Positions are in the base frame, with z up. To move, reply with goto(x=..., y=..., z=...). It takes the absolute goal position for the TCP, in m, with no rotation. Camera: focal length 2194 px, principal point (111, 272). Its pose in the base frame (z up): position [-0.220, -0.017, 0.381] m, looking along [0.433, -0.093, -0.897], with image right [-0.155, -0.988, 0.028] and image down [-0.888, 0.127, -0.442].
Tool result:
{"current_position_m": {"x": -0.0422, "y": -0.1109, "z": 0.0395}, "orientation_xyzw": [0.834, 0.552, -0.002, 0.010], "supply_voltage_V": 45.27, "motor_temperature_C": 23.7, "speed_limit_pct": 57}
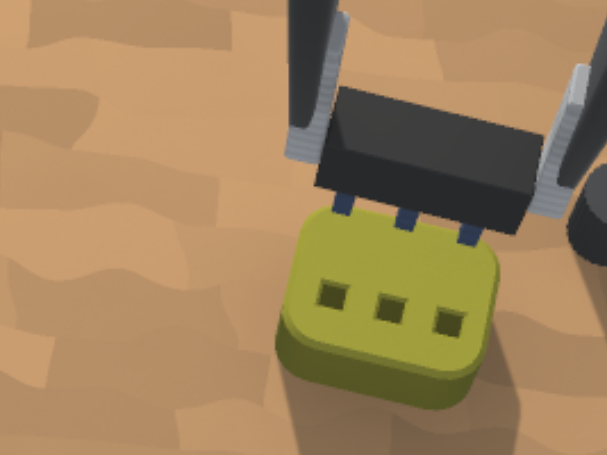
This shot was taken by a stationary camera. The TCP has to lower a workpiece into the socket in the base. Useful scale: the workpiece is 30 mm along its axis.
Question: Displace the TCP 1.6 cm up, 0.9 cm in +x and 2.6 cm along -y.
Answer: goto(x=-0.0332, y=-0.1369, z=0.0555)

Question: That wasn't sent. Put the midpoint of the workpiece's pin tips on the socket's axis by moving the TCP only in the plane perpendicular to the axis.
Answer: goto(x=-0.0432, y=-0.1135, z=0.0395)
